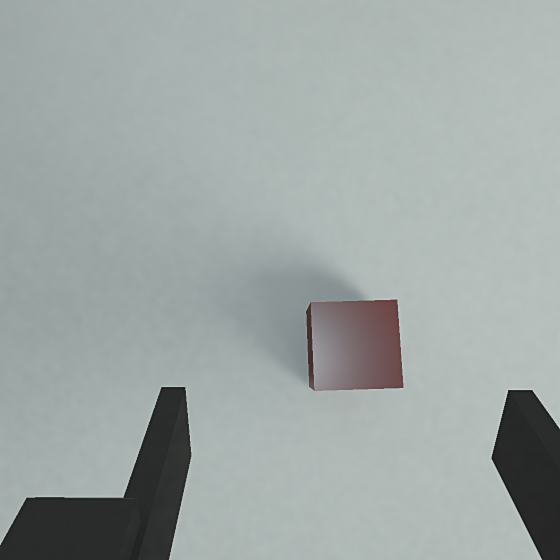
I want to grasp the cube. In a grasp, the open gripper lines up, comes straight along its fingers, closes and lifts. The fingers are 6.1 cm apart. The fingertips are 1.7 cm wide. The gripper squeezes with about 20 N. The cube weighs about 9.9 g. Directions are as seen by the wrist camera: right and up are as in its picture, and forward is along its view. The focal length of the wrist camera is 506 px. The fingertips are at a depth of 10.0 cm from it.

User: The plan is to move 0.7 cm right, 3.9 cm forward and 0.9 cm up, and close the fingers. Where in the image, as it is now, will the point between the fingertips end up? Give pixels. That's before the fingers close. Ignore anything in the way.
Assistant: (350, 350)

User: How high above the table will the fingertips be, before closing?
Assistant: 1.1 cm

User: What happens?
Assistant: It's held firmly, and lifts cleanly.

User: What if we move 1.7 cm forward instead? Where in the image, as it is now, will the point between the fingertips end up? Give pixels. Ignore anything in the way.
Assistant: (334, 401)

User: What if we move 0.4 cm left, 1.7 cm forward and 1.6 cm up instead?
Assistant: (316, 333)

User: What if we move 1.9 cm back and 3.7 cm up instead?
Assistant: (359, 225)

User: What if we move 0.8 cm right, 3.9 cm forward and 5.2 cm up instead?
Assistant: (353, 191)

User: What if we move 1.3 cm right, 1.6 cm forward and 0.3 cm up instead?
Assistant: (393, 390)

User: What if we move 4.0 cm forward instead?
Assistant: (325, 381)
